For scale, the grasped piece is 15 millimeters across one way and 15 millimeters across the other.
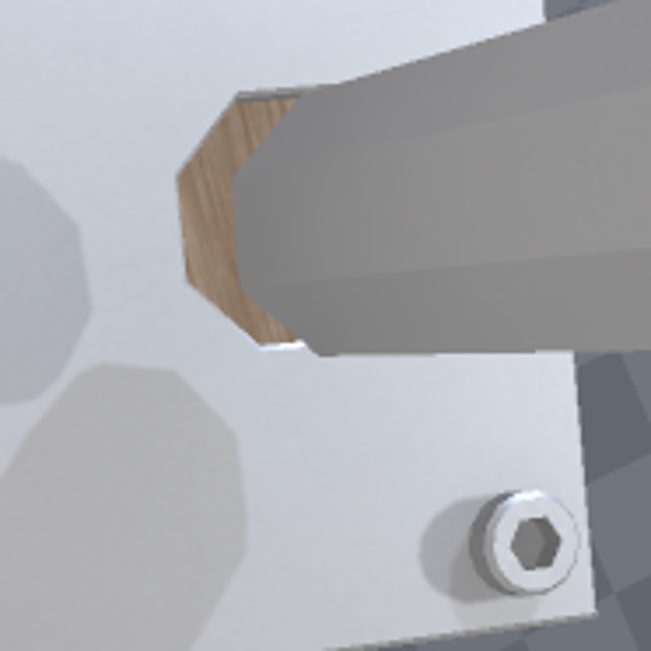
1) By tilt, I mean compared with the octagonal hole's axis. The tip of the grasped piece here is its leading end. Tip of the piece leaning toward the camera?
No
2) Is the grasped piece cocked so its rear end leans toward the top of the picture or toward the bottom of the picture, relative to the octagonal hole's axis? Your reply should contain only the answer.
down
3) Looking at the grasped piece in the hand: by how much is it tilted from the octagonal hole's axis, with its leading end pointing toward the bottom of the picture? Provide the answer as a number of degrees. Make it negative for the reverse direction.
-1.6
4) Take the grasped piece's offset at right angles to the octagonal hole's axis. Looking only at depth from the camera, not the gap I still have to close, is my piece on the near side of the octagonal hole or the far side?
It's on the near side.
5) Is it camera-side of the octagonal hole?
Yes.
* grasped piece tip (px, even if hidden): [354, 222]
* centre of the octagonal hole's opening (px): [298, 217]
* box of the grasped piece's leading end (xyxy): [243, 106, 463, 337]
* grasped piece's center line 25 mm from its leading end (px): [586, 186]
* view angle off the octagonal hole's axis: 30.0 degrees
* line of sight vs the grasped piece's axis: 24.4 degrees
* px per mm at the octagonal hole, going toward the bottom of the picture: 16.2
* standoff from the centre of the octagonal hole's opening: 8.9 mm
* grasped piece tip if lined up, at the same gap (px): [378, 198]
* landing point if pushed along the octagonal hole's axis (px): [276, 239]
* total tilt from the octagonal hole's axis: 7.1 degrees
